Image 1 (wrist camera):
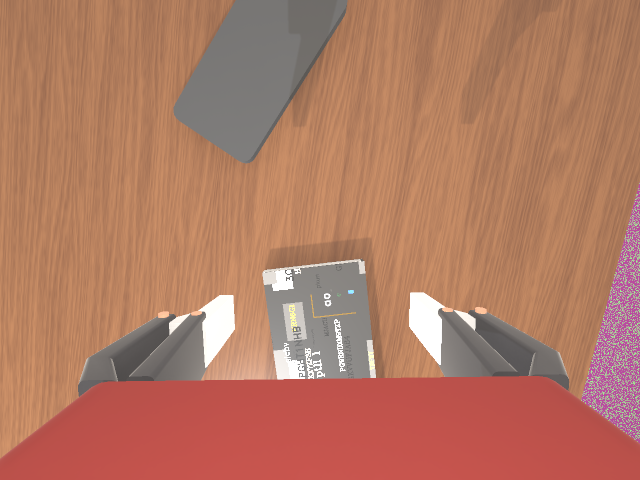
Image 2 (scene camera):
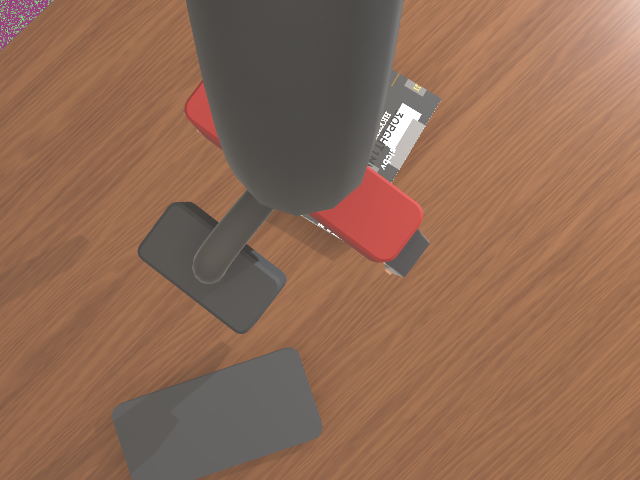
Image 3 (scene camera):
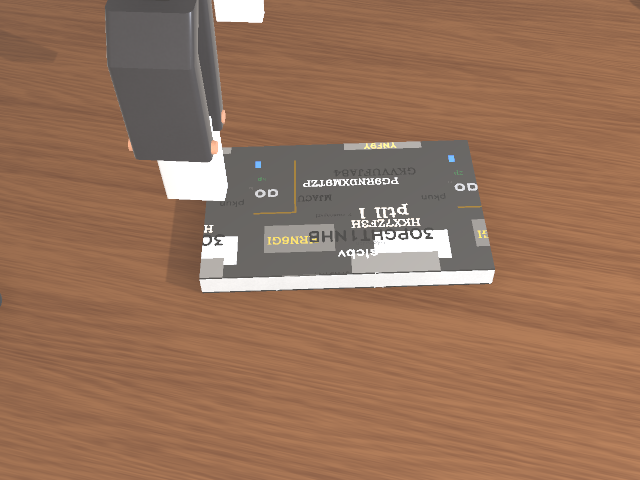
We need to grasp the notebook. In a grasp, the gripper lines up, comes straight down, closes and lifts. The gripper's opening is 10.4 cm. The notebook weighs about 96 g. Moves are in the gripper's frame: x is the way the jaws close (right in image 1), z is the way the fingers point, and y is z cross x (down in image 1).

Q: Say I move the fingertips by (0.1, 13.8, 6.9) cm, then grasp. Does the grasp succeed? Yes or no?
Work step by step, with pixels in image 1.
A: Open fingertips: (266, 433) and (383, 431)
Their height above the table: 0.5 cm
Way in: clear.
Between the pads: nothing. They close 0.8 cm to the side of it.
Answer: No
